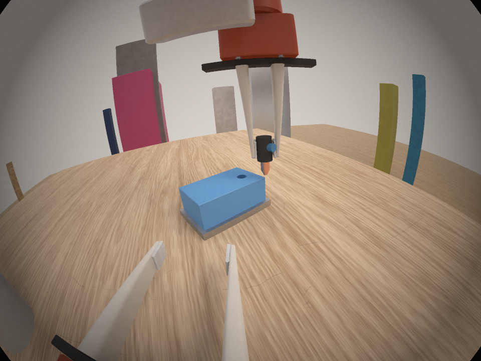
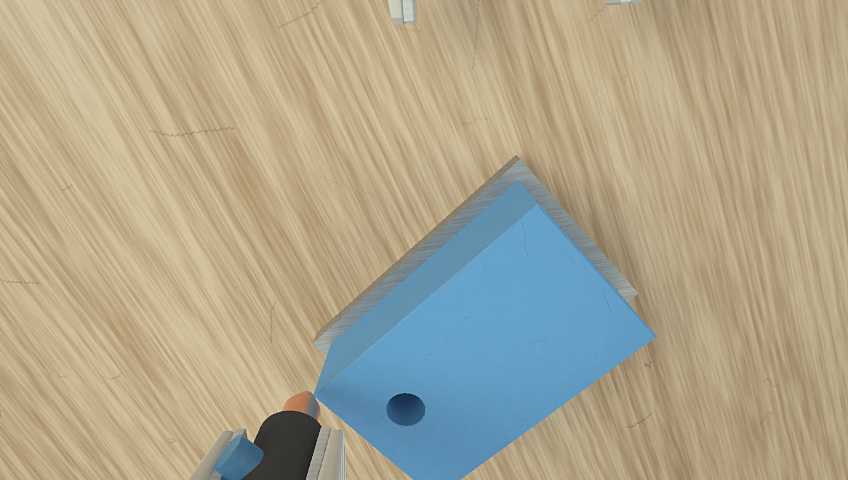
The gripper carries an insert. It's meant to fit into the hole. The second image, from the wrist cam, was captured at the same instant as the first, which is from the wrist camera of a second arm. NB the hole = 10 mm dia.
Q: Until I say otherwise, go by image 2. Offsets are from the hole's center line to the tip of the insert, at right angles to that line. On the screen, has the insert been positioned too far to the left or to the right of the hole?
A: It has been positioned too far to the left.

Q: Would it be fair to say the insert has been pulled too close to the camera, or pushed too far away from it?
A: pulled
